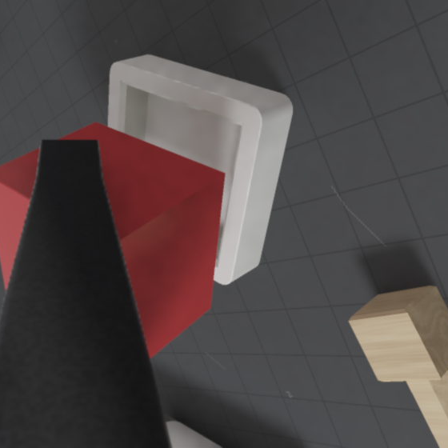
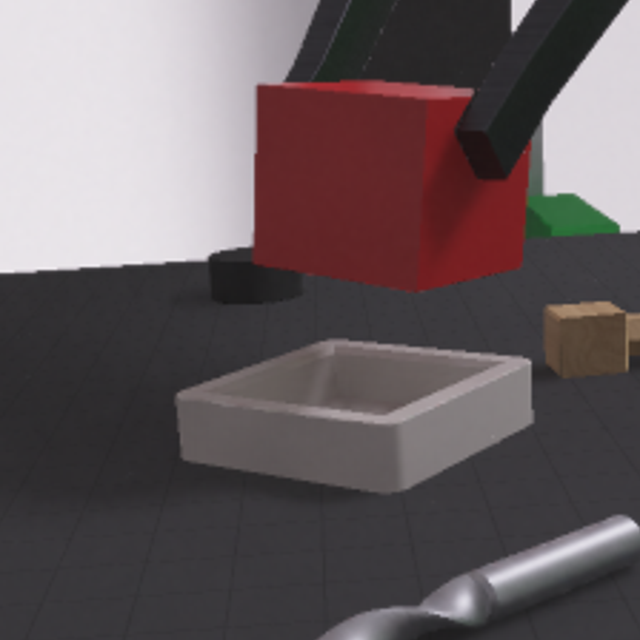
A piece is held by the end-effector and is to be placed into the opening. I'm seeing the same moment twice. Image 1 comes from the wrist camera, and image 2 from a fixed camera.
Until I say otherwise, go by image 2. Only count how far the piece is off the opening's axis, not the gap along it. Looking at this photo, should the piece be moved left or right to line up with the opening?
It should be moved left.

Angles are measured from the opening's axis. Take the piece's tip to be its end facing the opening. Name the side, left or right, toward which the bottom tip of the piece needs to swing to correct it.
right

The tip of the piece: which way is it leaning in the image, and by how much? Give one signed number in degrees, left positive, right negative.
6°

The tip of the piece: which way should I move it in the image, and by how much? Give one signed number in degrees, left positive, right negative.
-6°

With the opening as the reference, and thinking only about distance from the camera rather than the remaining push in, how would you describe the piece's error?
Further from the camera than the target

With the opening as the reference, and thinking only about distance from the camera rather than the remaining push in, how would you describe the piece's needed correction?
Closer to the camera
